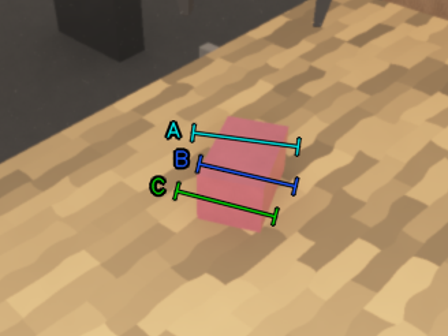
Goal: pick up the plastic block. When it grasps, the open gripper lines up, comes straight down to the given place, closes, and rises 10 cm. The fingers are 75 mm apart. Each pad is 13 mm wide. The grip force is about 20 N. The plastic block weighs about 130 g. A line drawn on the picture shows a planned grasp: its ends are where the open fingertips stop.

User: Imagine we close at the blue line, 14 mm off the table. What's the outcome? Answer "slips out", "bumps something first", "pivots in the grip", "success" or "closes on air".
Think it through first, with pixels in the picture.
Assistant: Open fingertips: (199, 163) and (295, 186)
Way in: clear.
The fingers overlap it by 27 mm from their tips.
Width at the pads: 47 mm
Once gripped, the pads press on it head-on.
Weight: about 130 g
Center of mass: (243, 172), 5 mm horizontally from the middle of where it's gripped
The pads can hold that.
Answer: success
